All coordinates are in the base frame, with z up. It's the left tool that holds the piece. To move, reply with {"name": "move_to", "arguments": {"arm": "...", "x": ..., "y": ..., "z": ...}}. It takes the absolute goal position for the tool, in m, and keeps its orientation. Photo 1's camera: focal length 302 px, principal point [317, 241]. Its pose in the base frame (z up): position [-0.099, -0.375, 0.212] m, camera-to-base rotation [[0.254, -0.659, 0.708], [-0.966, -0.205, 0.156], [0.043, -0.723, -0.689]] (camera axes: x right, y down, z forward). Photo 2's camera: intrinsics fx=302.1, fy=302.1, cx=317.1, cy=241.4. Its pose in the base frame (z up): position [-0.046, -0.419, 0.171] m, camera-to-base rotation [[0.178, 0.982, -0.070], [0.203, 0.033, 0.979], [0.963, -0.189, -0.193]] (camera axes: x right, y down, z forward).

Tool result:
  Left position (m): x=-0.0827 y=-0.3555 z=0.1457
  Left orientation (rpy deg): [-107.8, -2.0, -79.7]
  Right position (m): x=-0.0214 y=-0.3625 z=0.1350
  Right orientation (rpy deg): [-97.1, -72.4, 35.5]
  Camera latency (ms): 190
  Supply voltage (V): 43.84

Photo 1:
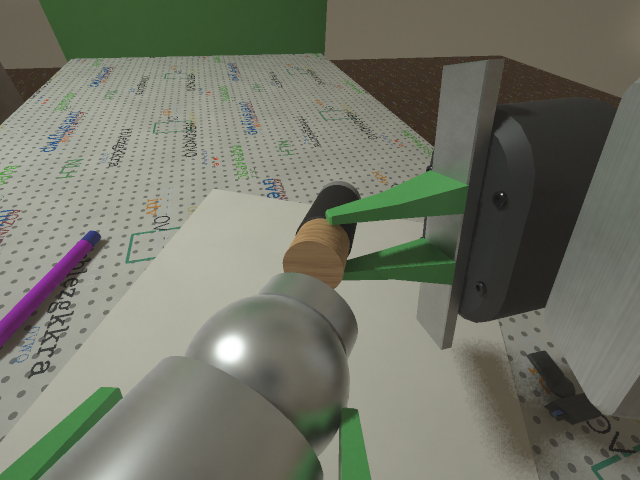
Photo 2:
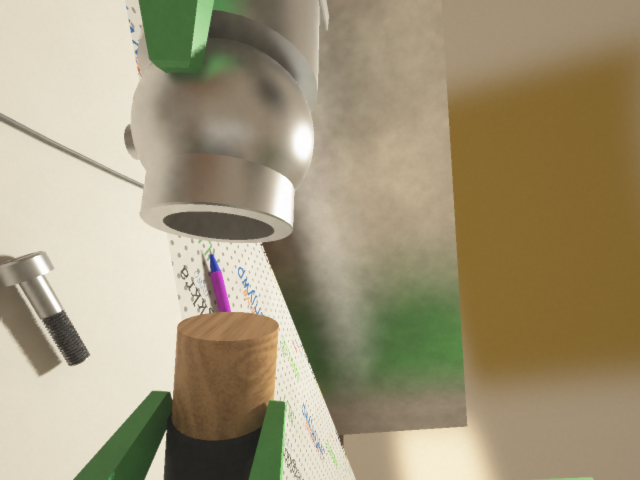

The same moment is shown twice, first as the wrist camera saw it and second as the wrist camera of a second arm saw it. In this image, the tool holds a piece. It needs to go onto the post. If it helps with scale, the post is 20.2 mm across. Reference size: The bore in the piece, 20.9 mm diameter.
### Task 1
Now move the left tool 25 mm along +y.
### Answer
{"name": "move_to", "arguments": {"arm": "left", "x": -0.0827, "y": -0.3305, "z": 0.1457}}
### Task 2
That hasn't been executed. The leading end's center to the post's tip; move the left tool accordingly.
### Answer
{"name": "move_to", "arguments": {"arm": "left", "x": -0.0632, "y": -0.3516, "z": 0.1422}}
